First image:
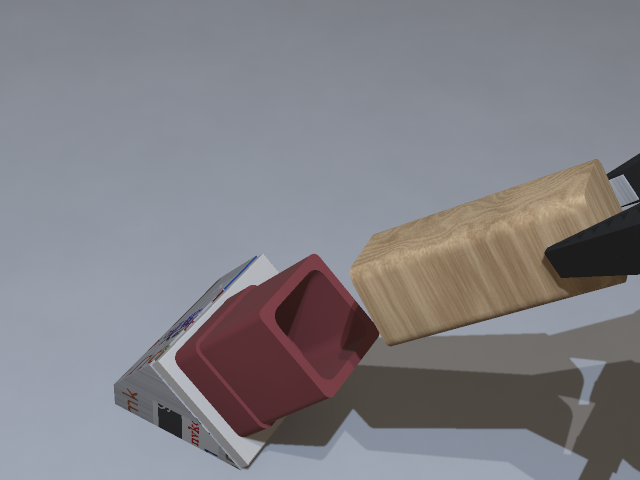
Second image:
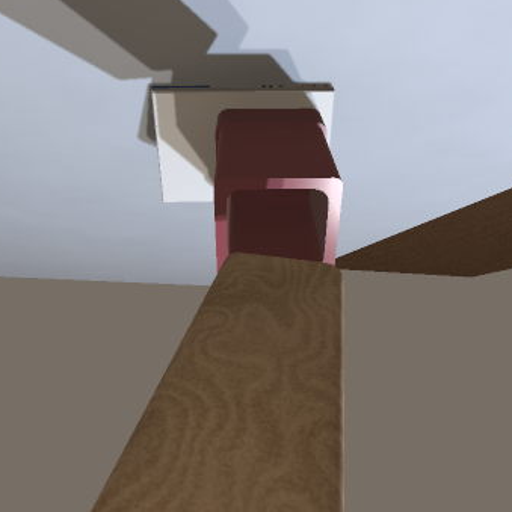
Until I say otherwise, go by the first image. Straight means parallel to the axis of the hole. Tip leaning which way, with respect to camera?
Toward the camera.
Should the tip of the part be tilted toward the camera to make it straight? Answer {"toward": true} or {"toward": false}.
{"toward": false}
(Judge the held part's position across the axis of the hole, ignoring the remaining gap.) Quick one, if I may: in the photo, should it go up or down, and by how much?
Down, 1.6 mm
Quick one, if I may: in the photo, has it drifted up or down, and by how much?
Up, 1.6 mm
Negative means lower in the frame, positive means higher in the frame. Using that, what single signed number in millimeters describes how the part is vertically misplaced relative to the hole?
+1.6 mm
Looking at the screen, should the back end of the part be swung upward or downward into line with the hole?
upward
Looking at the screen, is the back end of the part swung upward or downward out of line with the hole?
downward
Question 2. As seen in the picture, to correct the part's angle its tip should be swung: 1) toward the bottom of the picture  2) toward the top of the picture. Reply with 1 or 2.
1
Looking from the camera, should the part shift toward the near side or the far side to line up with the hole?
Near side
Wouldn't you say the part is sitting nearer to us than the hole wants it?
No
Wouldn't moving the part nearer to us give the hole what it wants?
Yes
